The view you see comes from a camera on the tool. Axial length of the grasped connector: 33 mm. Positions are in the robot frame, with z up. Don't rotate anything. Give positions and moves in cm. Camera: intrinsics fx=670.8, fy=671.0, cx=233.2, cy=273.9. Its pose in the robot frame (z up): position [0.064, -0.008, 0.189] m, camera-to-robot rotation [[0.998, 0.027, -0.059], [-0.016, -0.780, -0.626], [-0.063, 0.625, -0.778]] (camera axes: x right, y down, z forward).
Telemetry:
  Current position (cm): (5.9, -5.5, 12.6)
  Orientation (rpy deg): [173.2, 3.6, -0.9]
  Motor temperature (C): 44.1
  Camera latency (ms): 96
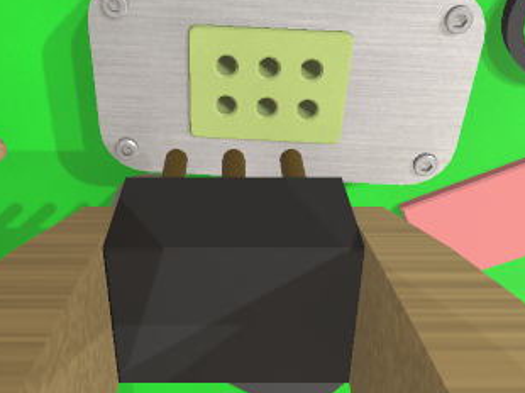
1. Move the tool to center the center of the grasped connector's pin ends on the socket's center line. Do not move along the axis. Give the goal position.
(6.3, -5.8, 12.6)
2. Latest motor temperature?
44.1 C
